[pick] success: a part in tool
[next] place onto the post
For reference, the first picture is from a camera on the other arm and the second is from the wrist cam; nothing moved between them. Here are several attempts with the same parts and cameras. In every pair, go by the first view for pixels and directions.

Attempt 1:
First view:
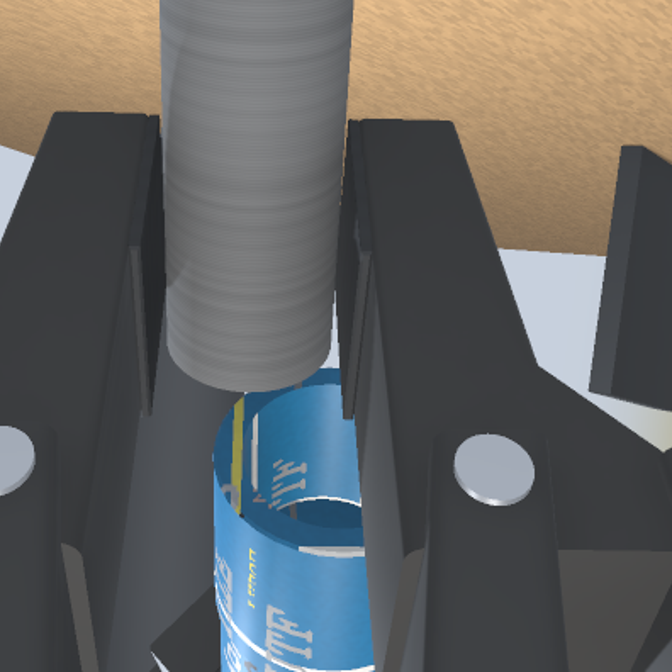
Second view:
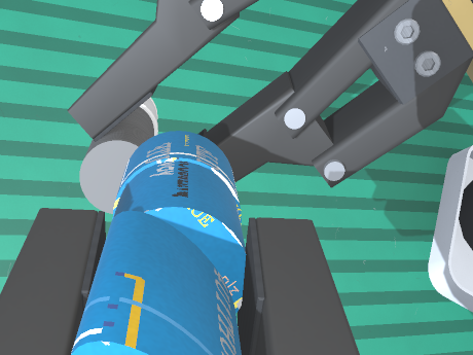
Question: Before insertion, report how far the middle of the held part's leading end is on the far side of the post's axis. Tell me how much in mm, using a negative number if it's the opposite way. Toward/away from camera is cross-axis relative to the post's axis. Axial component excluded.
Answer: -10
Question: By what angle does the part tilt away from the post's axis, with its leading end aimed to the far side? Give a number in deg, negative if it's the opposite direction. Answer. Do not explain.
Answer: -5

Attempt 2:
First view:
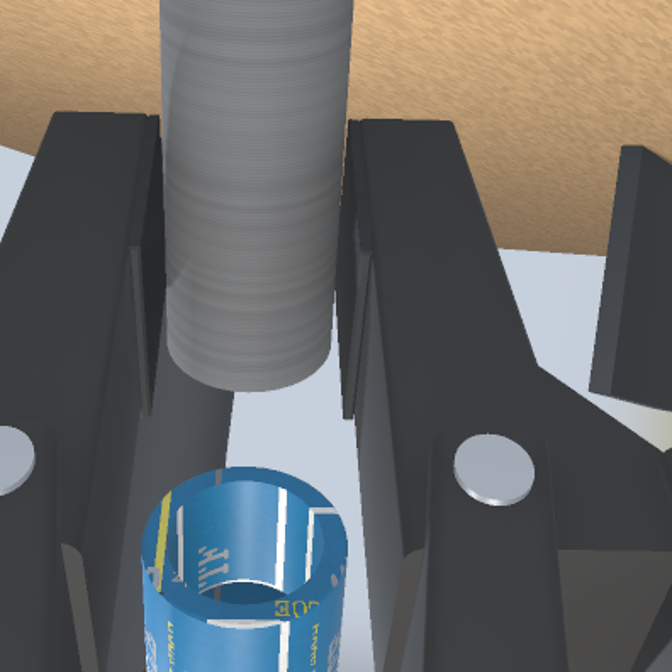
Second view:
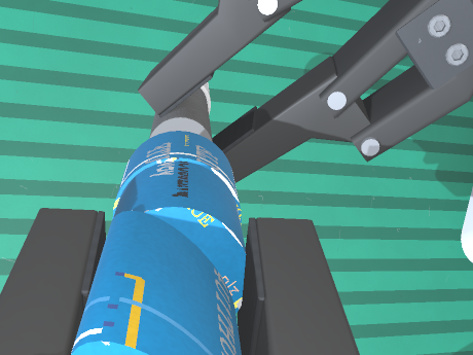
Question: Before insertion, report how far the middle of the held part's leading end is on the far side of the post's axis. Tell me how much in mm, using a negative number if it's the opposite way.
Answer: 0
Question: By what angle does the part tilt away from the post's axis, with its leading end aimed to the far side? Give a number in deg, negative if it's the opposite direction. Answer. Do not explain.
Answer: 0

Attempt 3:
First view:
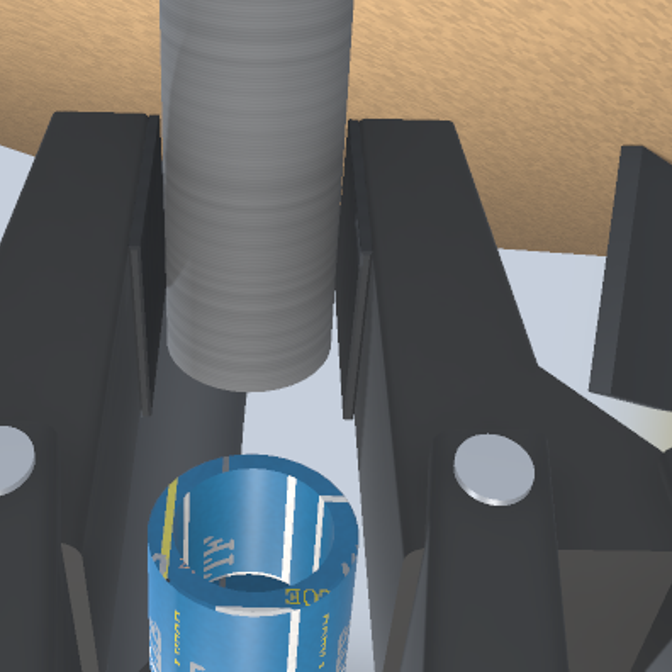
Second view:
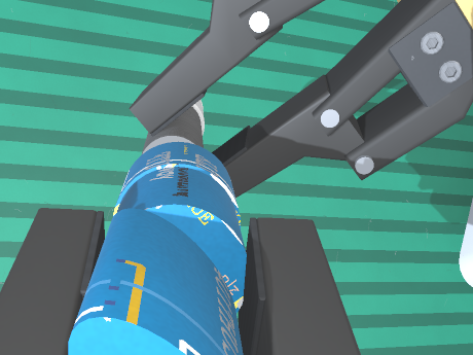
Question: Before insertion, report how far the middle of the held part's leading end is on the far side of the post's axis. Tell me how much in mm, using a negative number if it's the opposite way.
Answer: -2
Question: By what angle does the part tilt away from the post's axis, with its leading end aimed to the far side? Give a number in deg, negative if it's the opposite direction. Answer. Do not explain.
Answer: +1
